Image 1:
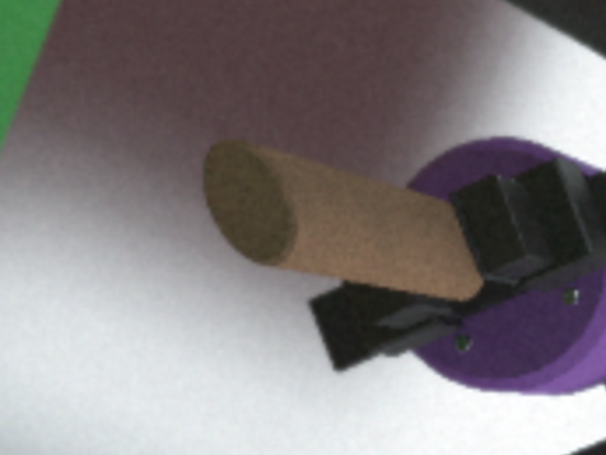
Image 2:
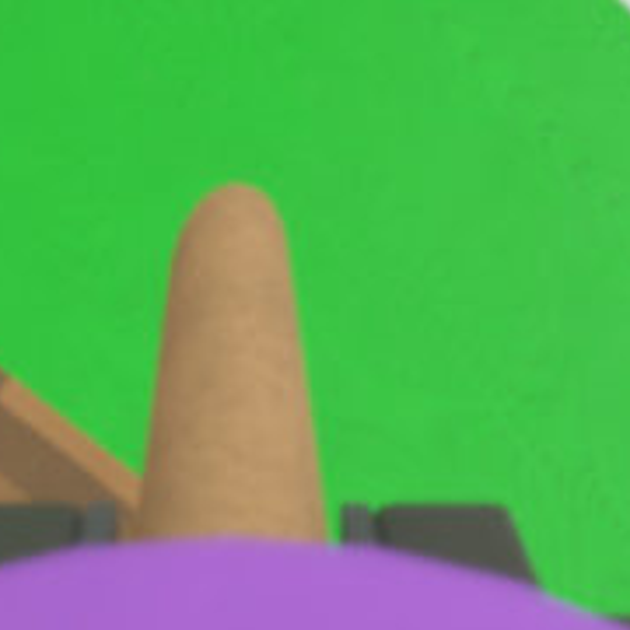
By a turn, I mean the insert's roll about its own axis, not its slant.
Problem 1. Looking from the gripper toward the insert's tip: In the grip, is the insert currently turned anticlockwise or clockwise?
Clockwise
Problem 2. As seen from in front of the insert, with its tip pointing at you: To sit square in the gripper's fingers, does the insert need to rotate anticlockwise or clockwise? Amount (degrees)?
8° clockwise
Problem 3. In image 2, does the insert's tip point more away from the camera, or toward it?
Away
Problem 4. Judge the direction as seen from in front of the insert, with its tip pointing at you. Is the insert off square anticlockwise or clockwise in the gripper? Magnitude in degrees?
8° anticlockwise
